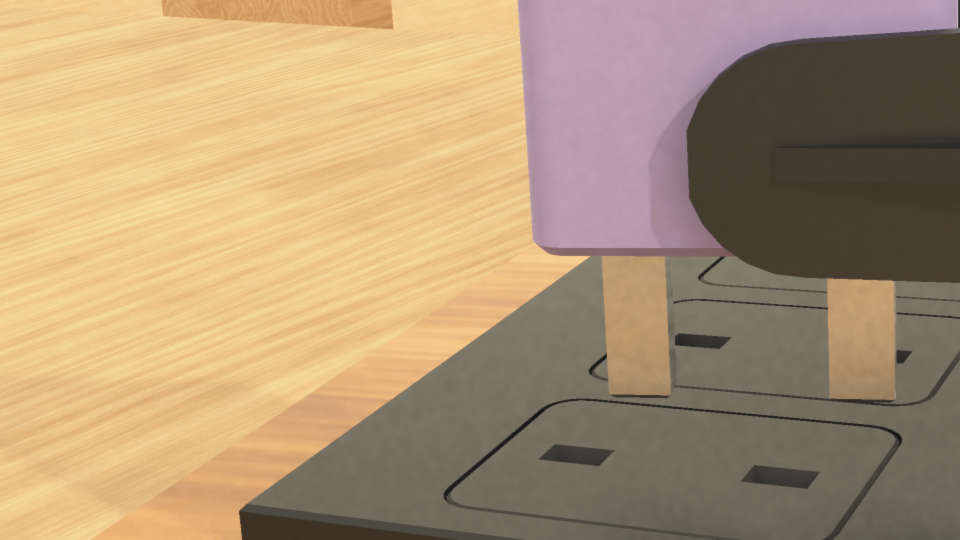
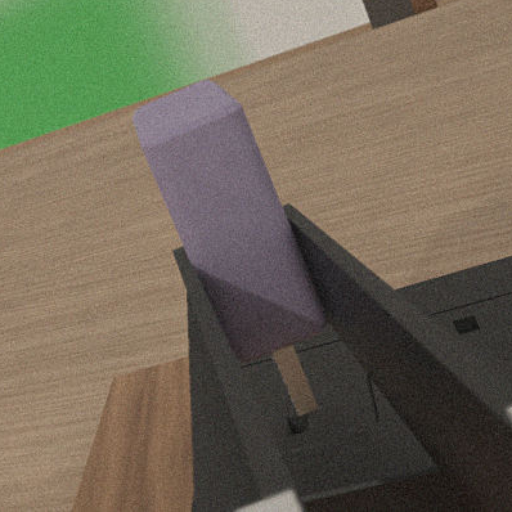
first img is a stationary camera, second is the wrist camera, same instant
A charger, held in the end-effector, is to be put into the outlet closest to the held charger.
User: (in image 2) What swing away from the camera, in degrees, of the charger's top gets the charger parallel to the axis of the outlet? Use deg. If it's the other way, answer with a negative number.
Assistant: 0.1
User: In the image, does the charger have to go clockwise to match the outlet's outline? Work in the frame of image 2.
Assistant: Yes.
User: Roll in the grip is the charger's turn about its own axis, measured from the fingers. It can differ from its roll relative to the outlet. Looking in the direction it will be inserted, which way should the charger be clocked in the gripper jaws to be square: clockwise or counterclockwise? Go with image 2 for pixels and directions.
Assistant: Counterclockwise
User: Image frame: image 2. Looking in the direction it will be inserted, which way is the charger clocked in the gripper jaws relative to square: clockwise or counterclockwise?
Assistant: Clockwise
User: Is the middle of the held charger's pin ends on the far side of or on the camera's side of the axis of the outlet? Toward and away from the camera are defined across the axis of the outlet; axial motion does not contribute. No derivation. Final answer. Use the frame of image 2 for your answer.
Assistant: Camera's side
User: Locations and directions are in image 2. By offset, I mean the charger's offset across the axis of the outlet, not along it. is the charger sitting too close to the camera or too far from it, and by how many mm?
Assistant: too close to the camera, 8 mm
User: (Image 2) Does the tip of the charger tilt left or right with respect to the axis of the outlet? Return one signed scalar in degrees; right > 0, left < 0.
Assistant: 0.5
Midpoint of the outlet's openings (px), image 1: [676, 465]
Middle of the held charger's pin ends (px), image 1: [751, 394]
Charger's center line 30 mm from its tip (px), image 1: [742, 101]
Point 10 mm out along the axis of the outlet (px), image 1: [672, 372]
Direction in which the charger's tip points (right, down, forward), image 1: [0.07, 0.96, 0.29]
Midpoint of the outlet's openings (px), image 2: [295, 396]
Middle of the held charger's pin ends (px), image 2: [293, 381]
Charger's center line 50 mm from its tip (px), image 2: [203, 164]
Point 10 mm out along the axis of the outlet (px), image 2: [279, 356]
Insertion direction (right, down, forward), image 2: [0.39, 0.90, 0.18]
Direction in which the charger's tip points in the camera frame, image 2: [0.40, 0.90, 0.18]
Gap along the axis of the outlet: 8 mm
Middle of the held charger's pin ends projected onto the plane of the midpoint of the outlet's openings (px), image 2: [306, 413]
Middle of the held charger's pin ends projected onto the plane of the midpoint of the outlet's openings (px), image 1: [754, 465]
